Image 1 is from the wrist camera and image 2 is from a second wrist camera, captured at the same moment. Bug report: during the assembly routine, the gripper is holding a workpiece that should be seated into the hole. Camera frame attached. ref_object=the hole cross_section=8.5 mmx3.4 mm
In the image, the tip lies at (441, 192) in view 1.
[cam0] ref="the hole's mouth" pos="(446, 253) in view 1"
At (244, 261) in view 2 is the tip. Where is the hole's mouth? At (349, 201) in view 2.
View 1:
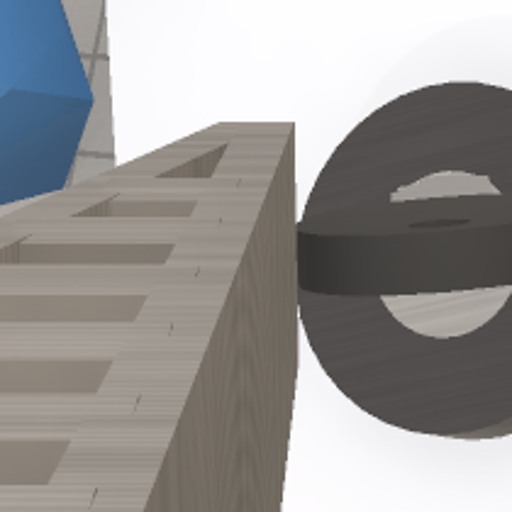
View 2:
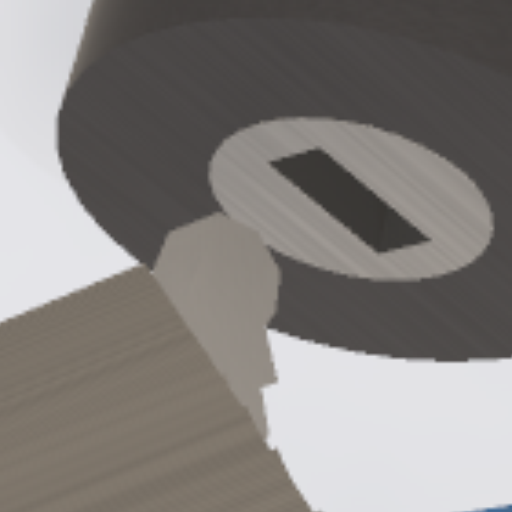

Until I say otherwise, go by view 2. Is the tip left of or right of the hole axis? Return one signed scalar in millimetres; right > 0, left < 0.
-4.2
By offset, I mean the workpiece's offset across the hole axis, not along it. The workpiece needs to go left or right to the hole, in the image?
Right
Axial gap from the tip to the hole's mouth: 3.6 mm
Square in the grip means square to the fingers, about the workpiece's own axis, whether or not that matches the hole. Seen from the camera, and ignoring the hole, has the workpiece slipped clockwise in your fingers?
No
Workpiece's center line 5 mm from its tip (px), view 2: (225, 312)
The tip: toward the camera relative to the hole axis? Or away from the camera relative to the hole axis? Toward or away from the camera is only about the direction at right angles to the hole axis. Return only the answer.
Away
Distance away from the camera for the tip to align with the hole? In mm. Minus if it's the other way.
-1.8
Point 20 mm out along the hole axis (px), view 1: (327, 214)
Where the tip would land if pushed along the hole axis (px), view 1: (460, 199)
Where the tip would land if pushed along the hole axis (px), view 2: (259, 197)
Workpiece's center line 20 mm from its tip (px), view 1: (441, 221)
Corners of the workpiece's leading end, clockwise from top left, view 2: (208, 250), (257, 231), (280, 271), (230, 290)
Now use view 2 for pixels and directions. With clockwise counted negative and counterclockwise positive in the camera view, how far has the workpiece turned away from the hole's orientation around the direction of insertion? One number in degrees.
-7°
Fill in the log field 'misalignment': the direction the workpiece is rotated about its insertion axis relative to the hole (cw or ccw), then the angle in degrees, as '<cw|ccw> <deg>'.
cw 7
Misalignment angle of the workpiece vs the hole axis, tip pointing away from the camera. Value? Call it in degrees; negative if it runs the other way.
31
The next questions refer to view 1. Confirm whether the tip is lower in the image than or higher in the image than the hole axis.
Higher
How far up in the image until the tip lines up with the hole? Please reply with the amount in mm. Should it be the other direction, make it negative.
-4.6
